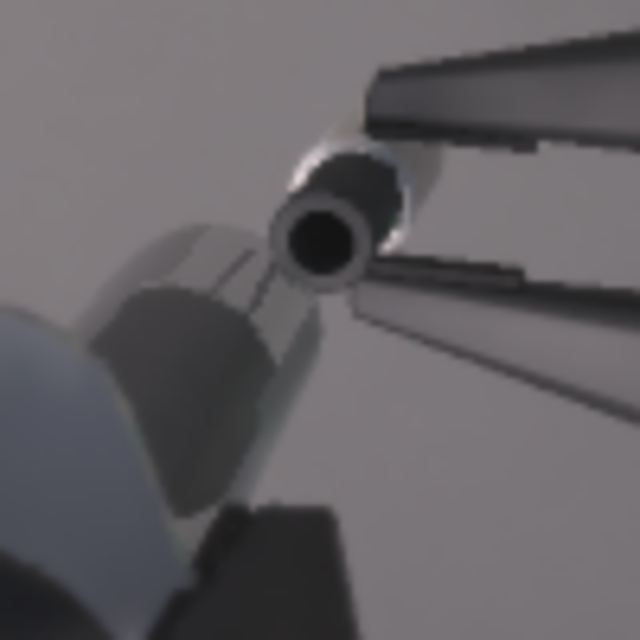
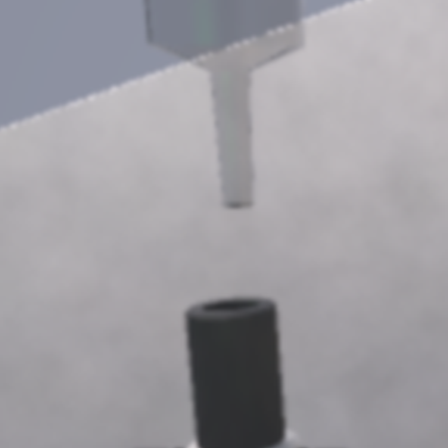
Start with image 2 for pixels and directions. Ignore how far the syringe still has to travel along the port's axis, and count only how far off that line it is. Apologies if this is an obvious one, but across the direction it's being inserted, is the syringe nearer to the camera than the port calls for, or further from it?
further
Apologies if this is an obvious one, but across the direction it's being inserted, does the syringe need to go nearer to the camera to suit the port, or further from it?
nearer
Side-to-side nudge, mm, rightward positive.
-1.8 mm
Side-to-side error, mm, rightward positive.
1.8 mm
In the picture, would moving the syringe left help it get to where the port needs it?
Yes
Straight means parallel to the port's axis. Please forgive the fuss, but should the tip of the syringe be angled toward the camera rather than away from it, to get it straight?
Yes
